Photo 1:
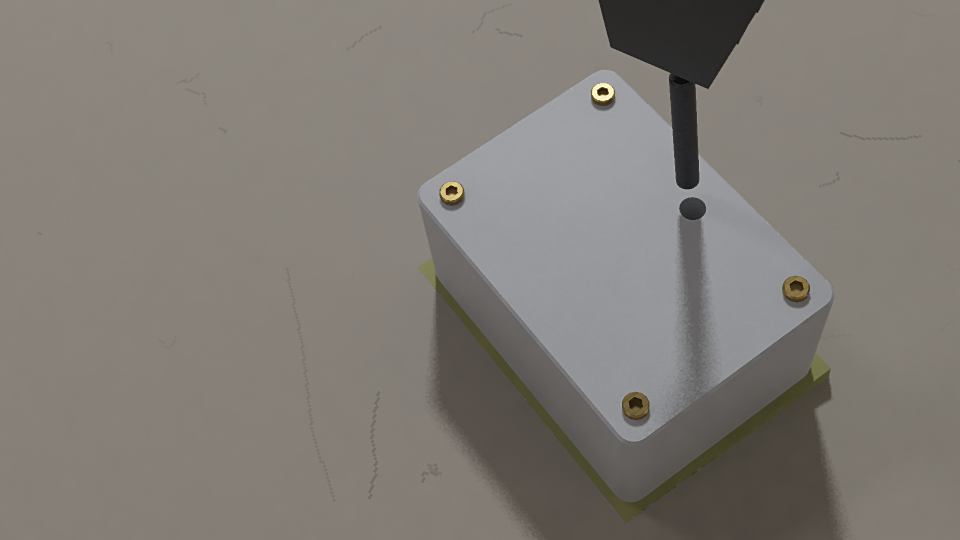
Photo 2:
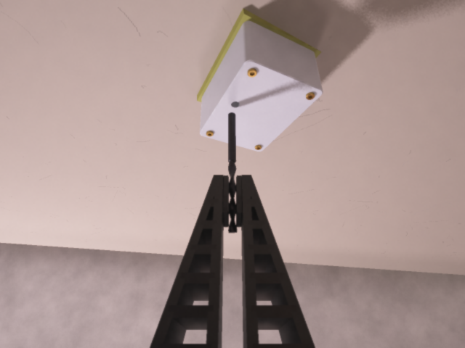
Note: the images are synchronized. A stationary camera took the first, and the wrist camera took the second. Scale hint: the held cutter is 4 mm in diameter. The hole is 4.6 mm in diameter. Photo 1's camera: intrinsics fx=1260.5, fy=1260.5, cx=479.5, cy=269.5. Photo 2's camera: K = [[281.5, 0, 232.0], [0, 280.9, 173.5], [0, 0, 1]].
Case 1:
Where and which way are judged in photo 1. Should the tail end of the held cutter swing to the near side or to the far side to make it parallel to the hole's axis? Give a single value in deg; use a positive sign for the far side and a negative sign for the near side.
-2
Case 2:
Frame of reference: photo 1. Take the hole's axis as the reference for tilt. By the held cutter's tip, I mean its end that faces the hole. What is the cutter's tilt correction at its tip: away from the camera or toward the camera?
The tip needs 2° away from the camera.
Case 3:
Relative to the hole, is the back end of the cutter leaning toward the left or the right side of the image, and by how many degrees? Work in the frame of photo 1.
Toward the left side, 5 degrees
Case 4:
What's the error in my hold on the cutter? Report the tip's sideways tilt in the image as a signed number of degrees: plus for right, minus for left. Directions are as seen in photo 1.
5°
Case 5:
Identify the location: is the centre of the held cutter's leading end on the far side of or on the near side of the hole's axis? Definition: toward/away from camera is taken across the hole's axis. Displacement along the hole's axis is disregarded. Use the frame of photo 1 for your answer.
far side
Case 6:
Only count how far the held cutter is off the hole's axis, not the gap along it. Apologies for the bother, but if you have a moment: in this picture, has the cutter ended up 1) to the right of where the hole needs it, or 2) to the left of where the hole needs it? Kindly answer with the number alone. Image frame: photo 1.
2
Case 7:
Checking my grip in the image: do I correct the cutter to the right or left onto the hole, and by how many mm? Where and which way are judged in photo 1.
Right, 1.4 mm
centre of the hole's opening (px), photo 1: [692, 208]
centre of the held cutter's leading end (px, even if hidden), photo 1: [687, 181]
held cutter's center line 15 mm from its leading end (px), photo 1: [684, 128]
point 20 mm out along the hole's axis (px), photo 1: [700, 143]
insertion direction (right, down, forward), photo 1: [0.09, 0.48, 0.87]
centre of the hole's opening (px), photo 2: [235, 104]
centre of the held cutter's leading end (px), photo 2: [231, 114]
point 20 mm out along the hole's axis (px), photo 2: [235, 135]
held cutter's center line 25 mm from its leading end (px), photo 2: [232, 156]
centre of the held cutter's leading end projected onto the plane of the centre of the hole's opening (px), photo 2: [231, 107]
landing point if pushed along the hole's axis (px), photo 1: [686, 195]
